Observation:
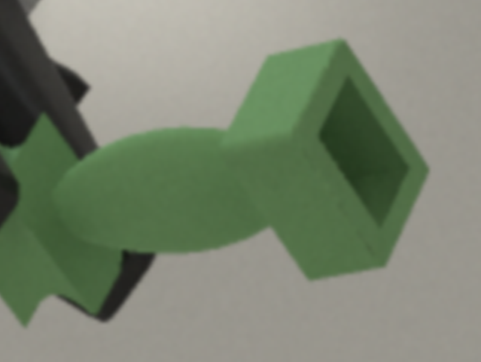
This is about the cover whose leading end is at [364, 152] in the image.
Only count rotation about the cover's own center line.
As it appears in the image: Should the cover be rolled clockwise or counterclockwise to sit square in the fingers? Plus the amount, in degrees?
counterclockwise, 27°
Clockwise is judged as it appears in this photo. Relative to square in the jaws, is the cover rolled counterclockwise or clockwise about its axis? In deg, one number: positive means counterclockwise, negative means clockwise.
-27
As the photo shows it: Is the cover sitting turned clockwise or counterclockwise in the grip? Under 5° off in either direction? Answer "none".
clockwise
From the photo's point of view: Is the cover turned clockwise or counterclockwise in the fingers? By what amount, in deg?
clockwise, 27°
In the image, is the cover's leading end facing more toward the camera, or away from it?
toward
